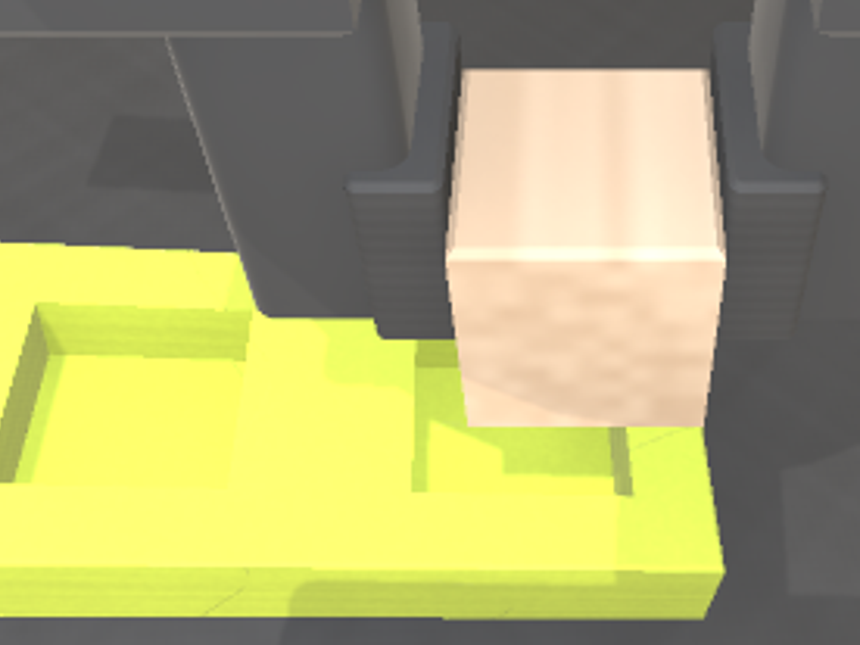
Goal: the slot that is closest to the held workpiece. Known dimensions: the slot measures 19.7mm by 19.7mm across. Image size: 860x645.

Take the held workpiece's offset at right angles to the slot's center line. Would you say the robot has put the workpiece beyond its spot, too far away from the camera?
No
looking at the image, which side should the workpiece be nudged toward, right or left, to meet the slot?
left
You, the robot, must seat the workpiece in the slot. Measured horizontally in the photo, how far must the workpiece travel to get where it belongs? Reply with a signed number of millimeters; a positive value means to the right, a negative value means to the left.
-4.5 mm
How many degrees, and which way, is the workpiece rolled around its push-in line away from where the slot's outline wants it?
4° clockwise.
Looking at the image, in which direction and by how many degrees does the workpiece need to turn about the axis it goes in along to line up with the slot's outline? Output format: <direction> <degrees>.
counterclockwise 4
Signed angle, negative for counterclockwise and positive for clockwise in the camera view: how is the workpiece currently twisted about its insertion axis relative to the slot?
4°
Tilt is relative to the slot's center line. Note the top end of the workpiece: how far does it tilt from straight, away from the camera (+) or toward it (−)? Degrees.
-5°
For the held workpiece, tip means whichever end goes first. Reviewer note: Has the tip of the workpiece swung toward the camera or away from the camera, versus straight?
The tip has swung 5° away from the camera.
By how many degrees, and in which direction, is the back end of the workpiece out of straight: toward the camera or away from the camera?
5°, toward the camera
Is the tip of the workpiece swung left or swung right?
It's swung right.
